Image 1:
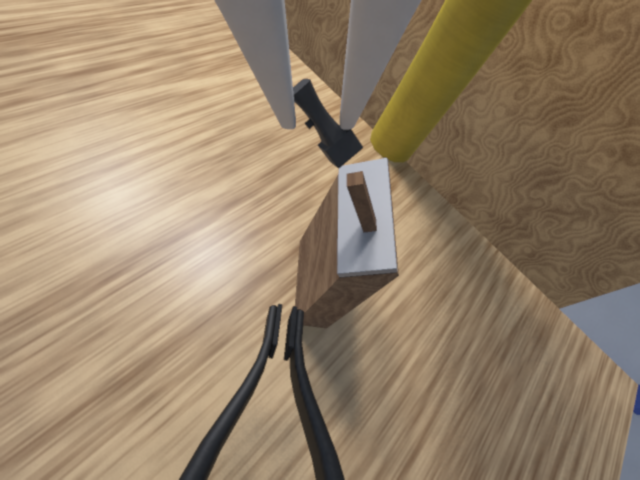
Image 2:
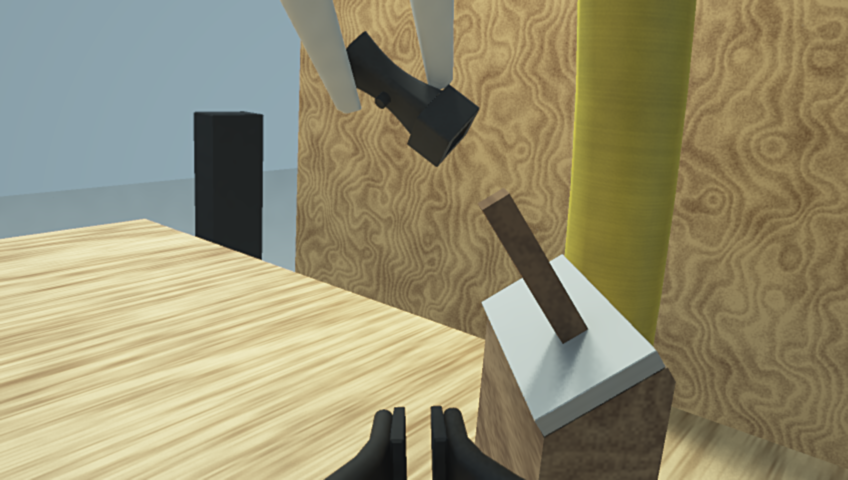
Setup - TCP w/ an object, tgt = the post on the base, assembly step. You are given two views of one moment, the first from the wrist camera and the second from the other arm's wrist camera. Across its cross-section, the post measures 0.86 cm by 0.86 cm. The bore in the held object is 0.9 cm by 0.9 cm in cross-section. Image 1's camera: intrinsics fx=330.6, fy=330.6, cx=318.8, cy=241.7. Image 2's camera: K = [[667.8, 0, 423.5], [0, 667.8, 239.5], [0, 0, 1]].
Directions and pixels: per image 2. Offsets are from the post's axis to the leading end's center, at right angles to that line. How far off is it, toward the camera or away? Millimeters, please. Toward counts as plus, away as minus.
+2.2 mm

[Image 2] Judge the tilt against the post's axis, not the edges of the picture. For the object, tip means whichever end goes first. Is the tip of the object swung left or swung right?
It's swung right.

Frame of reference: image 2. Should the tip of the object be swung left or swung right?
It should be swung left.

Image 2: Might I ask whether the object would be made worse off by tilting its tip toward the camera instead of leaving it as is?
Yes
